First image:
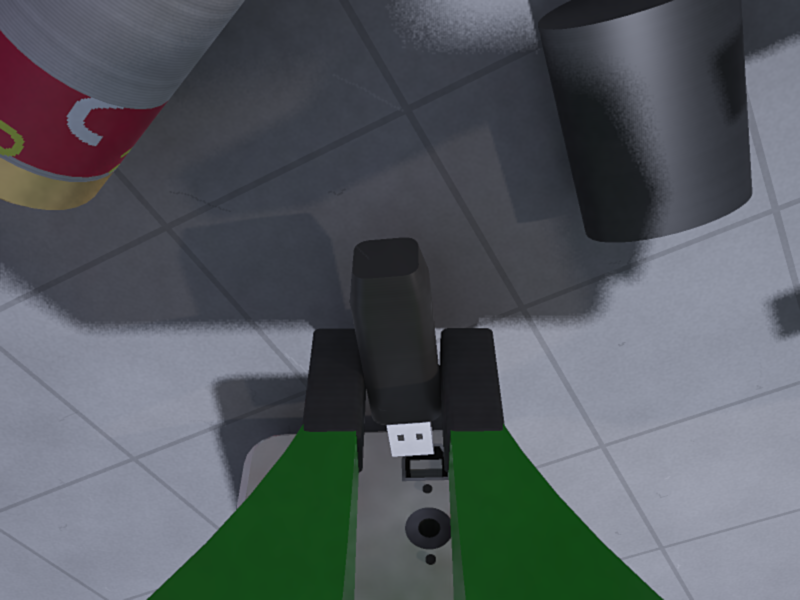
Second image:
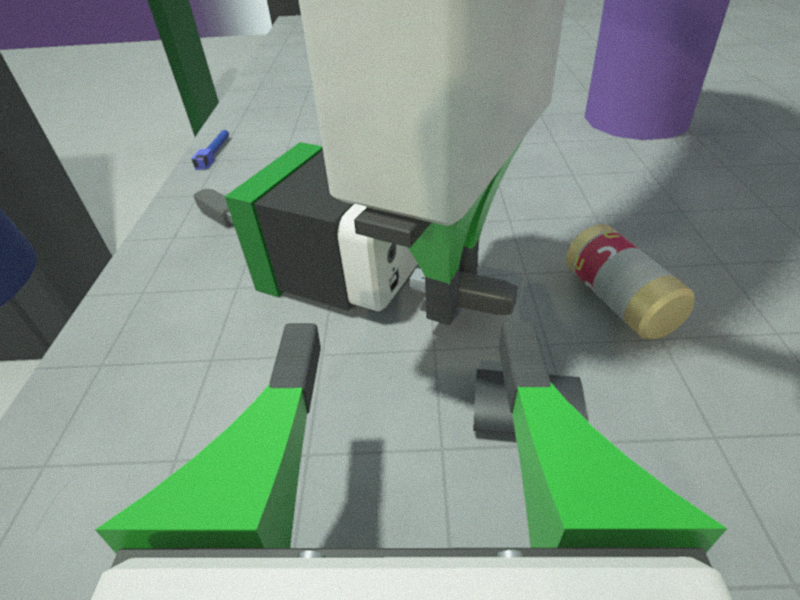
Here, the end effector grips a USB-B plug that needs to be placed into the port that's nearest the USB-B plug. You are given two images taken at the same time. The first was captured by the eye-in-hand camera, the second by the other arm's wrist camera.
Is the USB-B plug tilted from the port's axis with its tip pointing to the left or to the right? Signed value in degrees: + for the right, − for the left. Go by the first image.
+5
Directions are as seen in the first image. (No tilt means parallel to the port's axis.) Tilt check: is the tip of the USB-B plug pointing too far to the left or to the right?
right
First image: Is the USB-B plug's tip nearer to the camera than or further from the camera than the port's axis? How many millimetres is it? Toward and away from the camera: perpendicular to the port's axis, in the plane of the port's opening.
1.3 mm nearer
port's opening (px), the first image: [426, 461]
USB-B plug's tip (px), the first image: [412, 441]
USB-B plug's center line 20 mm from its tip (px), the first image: [402, 370]
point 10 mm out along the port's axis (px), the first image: [425, 430]
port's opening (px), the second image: [394, 280]
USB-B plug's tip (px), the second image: [413, 279]
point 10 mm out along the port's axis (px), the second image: [414, 286]
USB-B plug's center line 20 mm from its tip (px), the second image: [455, 288]
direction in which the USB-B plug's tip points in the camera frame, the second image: [-0.93, -0.20, 0.30]
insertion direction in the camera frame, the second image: [-0.90, -0.26, 0.35]
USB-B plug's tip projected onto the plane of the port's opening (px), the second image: [396, 275]
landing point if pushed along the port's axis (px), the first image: [413, 467]
